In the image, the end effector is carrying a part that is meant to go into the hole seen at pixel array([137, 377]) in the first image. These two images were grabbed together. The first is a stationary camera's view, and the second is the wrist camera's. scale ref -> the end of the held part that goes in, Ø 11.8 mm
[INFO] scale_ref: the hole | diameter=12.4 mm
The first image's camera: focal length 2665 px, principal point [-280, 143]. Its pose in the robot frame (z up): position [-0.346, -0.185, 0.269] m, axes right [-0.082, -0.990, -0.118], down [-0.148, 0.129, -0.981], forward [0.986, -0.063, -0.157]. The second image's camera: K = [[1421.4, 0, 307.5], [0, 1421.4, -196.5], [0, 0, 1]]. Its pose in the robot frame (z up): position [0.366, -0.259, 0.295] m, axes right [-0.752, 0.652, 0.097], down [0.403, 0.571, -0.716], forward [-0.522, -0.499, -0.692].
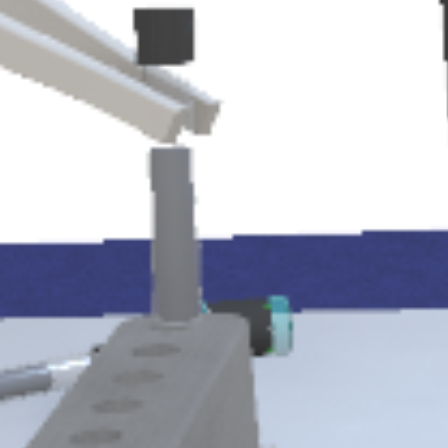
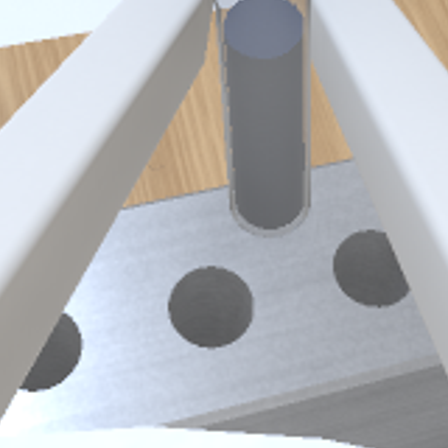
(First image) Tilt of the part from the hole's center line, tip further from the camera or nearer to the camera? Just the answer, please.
nearer

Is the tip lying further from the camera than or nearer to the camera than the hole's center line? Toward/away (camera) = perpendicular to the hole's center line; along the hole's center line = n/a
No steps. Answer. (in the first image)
further

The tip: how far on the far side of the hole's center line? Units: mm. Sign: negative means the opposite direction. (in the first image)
12.5

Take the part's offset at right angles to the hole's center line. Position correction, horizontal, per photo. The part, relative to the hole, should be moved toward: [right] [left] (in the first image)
Left

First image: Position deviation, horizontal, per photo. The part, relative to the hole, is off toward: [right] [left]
Right

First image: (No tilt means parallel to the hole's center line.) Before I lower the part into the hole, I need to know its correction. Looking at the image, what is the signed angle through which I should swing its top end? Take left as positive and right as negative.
3°

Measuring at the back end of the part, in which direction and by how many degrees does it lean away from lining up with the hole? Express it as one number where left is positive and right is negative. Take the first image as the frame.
-3°
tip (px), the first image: [178, 322]
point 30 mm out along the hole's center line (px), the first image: [125, 256]
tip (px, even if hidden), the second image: [270, 204]
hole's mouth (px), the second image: [374, 267]
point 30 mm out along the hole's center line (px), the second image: [402, 158]
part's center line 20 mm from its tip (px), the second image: [267, 126]
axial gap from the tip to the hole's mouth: 9.7 mm
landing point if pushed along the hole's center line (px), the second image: [265, 238]
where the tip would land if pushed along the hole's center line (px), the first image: [182, 360]
